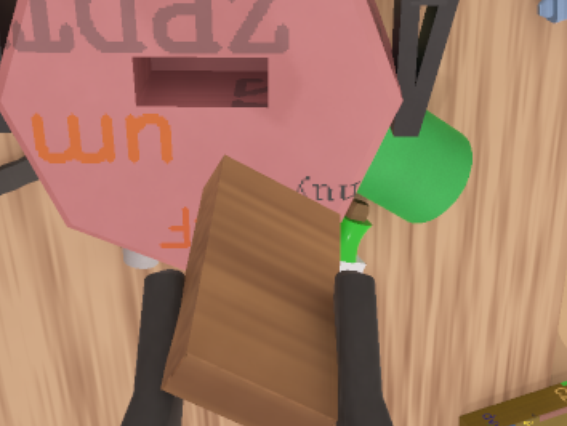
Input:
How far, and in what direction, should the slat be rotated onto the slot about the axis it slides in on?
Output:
30.1 degrees counterclockwise

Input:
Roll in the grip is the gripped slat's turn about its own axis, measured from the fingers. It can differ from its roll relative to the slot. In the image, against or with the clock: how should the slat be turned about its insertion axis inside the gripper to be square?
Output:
against the clock

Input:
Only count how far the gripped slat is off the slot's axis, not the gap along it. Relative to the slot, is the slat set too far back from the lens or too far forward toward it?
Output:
Too far back from the lens, 10.1 mm.

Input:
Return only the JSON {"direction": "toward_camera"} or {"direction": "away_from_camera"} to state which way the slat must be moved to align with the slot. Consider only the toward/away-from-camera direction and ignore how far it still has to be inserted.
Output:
{"direction": "toward_camera"}

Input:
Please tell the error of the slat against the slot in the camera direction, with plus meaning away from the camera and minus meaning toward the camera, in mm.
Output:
+10.1 mm

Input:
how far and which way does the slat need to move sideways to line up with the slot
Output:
13.1 mm left

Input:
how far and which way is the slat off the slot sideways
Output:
13.1 mm right

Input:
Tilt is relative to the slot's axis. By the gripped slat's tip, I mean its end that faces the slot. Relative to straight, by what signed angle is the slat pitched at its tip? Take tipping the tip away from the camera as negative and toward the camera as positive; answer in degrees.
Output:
+7.4°
